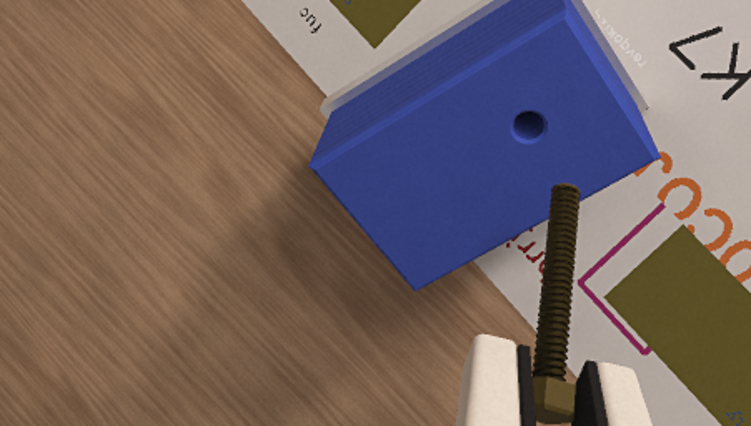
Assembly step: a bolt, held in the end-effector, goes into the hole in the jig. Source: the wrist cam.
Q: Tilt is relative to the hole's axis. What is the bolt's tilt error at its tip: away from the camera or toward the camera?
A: The tip is off by 28° toward the camera.
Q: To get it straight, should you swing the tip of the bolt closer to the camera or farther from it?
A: farther
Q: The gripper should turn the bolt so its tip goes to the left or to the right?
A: So the tip goes to the left.
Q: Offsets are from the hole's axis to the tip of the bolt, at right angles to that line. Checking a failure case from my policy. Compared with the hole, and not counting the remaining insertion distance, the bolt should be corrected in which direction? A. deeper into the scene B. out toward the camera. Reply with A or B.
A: B
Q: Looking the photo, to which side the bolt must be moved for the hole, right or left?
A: Left
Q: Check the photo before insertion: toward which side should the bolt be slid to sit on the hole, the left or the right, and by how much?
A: The left, 6 mm
